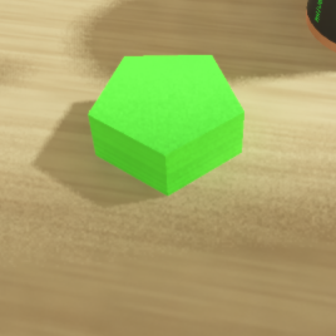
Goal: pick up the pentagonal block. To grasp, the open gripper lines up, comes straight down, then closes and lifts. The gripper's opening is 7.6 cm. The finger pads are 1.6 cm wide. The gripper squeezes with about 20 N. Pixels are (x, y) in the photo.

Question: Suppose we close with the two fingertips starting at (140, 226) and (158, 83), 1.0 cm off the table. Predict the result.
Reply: A finger hits the pentagonal block on the way in.
